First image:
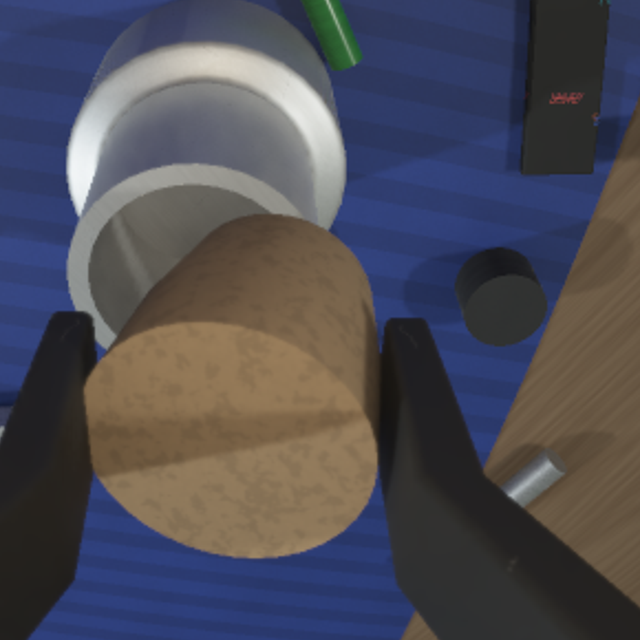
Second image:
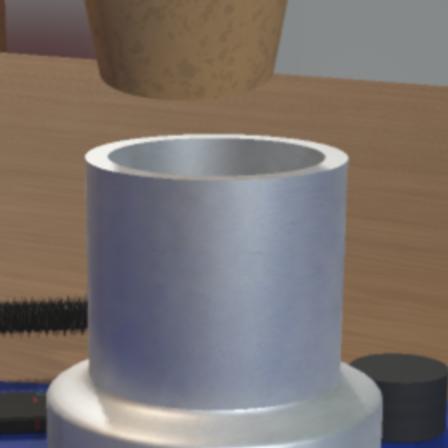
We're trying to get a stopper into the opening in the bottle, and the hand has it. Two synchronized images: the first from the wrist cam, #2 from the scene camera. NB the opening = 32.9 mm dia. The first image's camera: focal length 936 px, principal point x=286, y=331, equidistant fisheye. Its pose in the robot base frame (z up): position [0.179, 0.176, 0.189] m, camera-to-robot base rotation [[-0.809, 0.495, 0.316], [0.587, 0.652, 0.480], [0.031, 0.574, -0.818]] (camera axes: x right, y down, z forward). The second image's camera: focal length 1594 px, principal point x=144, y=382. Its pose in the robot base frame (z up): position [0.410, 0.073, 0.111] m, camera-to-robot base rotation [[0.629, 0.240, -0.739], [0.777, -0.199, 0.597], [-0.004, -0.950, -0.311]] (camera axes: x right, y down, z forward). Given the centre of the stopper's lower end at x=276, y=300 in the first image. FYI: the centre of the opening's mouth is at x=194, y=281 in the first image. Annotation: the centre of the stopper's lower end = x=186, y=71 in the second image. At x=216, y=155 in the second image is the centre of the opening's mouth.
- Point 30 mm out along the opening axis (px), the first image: x=183, y=407
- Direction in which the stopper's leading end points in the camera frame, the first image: [0.17, -0.54, 0.82]
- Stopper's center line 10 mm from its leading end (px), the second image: x=186, y=7
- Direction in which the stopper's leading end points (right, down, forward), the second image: [0.02, 0.87, 0.50]
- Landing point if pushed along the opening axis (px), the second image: x=186, y=142
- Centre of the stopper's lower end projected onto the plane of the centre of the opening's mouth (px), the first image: x=274, y=259
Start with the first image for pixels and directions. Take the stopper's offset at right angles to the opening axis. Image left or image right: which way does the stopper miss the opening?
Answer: Image right
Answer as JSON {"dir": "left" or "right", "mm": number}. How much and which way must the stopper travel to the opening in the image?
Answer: {"dir": "left", "mm": 12.0}
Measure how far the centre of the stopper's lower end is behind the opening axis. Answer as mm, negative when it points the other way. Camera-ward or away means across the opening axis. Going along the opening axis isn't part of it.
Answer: -4.3
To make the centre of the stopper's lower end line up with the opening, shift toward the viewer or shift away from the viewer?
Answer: Away
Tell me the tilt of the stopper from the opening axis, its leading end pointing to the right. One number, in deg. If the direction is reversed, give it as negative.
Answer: 12
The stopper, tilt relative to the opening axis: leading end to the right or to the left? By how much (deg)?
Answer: Right, 12°
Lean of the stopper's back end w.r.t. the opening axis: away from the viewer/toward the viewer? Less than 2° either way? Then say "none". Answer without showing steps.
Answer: none
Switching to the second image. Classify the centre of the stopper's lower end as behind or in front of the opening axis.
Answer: Behind
